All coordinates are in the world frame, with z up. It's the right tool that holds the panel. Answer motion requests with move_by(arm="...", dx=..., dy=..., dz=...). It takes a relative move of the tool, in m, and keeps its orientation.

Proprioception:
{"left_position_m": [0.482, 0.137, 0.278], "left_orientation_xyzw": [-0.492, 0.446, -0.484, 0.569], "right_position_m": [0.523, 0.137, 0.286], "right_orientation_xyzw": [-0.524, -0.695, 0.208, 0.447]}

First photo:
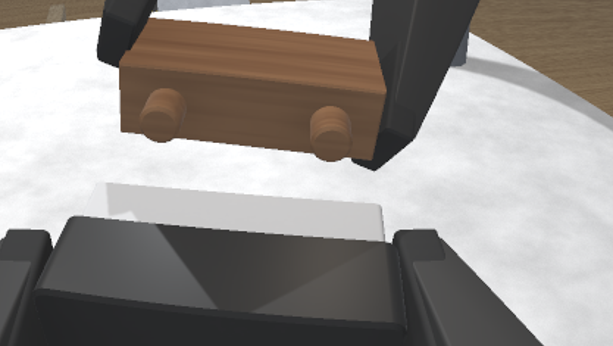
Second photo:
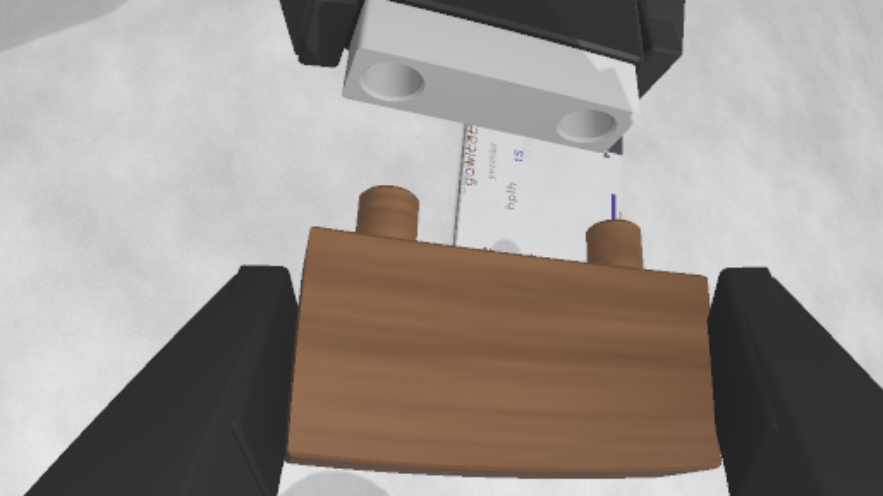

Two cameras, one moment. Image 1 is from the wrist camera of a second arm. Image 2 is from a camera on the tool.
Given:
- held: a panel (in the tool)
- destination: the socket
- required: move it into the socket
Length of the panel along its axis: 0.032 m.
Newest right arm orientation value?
[-0.524, -0.695, 0.208, 0.447]
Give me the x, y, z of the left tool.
[0.482, 0.137, 0.278]
